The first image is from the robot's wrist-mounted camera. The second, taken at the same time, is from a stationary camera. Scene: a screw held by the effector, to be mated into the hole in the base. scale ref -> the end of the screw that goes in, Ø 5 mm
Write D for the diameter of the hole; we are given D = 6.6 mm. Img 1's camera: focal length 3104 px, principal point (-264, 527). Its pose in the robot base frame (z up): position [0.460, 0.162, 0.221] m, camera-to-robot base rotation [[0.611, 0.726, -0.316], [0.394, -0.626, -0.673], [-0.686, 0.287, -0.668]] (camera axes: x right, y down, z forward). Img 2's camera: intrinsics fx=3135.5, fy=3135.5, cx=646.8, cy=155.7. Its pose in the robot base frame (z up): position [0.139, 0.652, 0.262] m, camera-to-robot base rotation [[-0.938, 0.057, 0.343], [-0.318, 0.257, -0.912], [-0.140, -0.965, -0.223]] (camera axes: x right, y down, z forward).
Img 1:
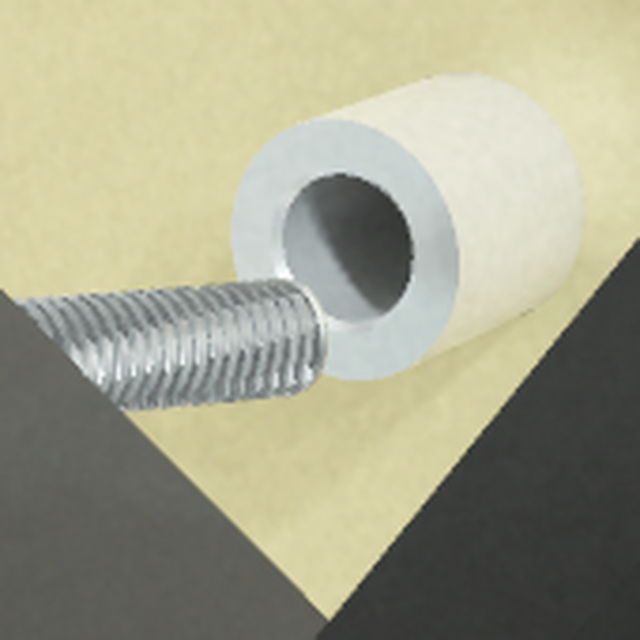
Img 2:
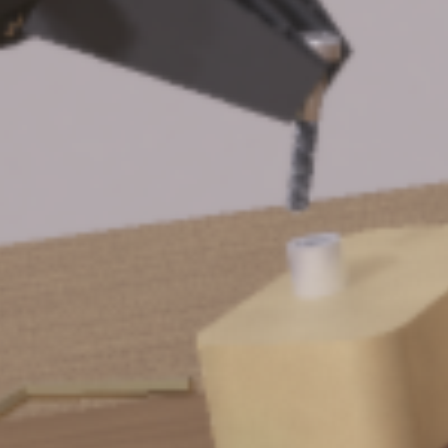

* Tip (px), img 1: (290, 337)
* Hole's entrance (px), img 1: (342, 250)
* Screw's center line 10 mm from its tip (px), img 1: (98, 354)
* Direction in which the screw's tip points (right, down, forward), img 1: [0.85, -0.10, 0.51]
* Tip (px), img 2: (296, 209)
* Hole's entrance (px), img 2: (313, 241)
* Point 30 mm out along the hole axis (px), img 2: (289, 100)
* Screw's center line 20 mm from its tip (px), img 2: (308, 116)
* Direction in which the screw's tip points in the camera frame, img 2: [-0.15, 0.95, 0.26]
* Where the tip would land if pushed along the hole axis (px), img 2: (302, 241)
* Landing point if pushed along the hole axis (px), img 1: (384, 296)
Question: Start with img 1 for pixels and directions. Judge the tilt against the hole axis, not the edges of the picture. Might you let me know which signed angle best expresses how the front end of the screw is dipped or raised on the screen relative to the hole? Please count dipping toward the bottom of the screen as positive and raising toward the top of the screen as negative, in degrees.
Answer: +14°
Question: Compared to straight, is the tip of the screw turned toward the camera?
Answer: Yes
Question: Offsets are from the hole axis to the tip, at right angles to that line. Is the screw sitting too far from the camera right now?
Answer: No
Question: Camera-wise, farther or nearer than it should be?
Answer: Nearer
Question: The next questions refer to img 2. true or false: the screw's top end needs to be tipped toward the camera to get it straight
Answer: false
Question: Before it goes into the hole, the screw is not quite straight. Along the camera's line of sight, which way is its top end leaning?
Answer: Toward the camera
